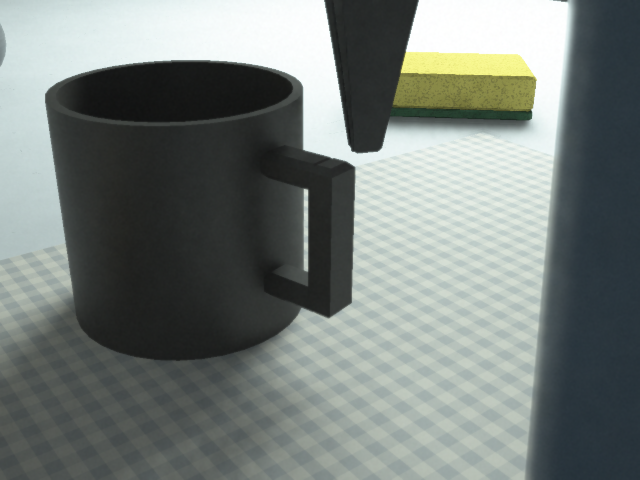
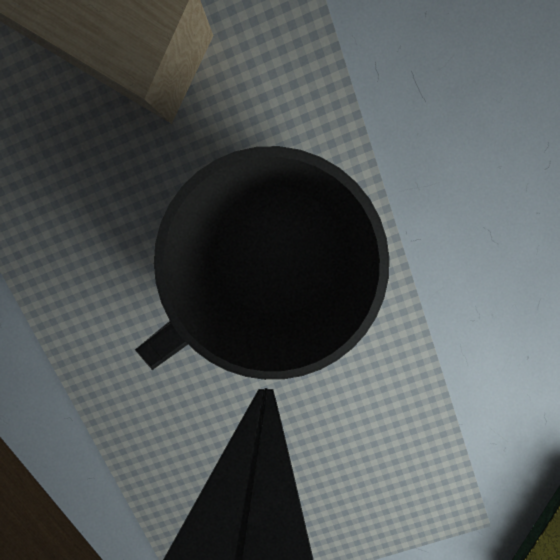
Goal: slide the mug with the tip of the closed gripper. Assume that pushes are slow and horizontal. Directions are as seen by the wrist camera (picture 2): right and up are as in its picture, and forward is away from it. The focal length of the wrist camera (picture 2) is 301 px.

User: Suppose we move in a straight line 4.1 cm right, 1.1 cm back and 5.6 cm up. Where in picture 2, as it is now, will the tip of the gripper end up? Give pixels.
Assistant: [355, 283]

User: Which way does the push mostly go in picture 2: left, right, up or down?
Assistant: up

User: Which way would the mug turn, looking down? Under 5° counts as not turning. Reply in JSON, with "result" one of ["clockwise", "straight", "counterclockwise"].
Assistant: {"result": "counterclockwise"}

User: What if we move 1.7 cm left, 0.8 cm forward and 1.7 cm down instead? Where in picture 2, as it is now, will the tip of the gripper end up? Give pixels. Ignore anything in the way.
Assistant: [233, 423]
